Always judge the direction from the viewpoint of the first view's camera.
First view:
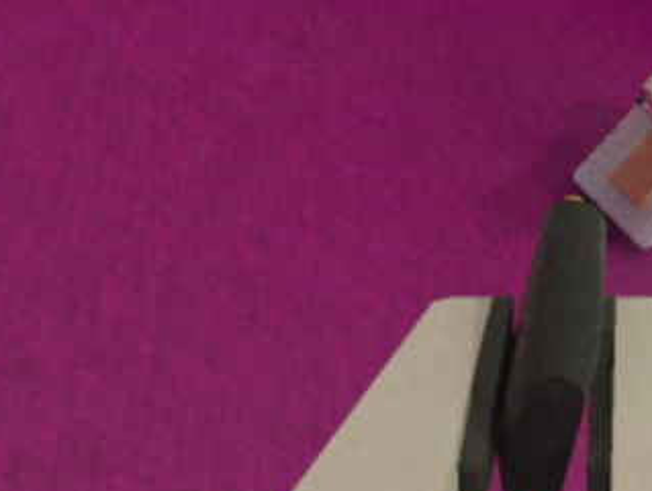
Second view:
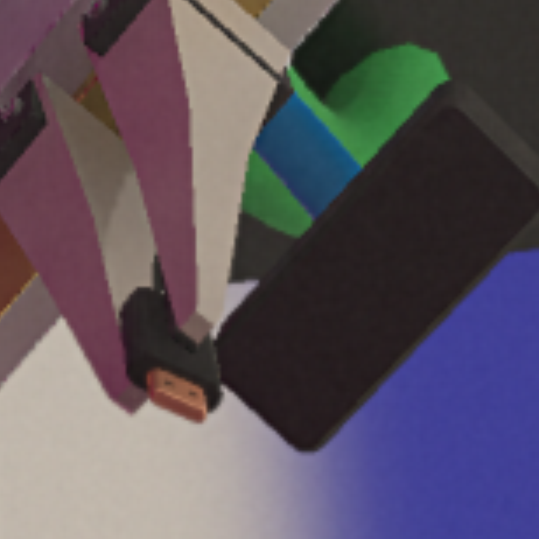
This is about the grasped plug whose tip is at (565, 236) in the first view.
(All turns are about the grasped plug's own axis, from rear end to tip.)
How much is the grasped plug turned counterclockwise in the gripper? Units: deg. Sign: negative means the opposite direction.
-14.1
